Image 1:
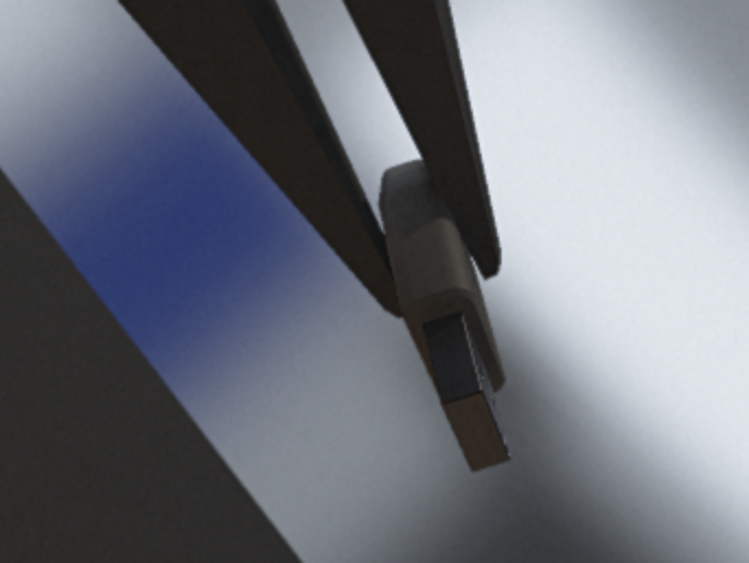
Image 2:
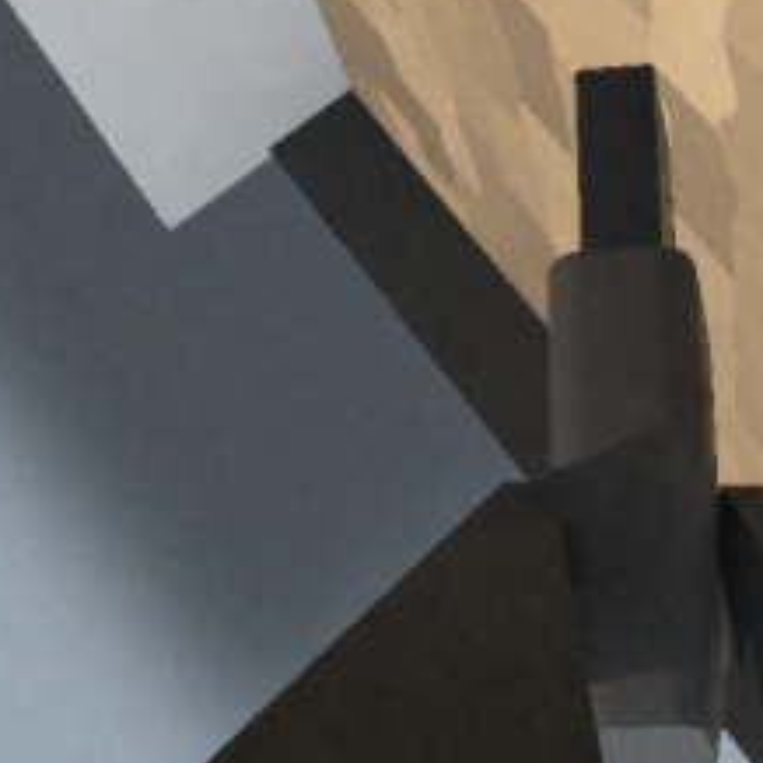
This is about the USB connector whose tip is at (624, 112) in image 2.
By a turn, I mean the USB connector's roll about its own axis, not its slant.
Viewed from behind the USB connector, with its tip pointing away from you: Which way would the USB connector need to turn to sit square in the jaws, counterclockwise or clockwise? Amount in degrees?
9.8° clockwise

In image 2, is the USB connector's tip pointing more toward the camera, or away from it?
away
